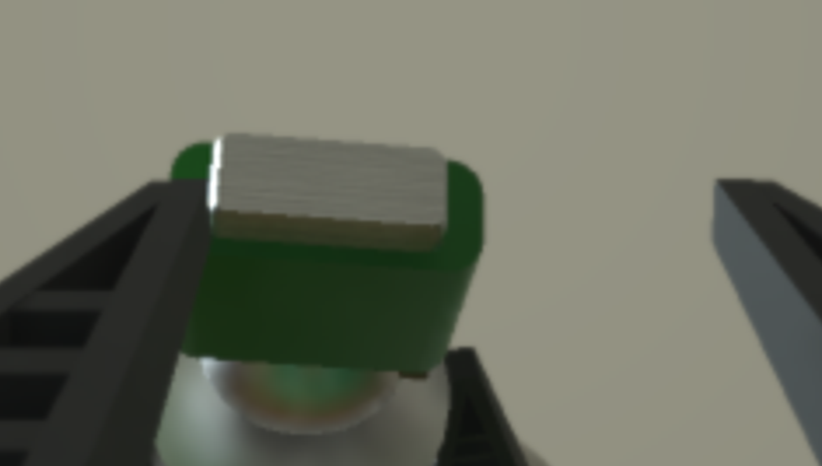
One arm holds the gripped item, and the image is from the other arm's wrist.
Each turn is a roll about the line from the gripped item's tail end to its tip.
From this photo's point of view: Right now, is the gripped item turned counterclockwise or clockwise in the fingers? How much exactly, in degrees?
clockwise, 11°
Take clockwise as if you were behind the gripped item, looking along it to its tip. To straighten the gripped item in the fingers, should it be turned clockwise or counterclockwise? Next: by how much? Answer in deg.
clockwise, 11°
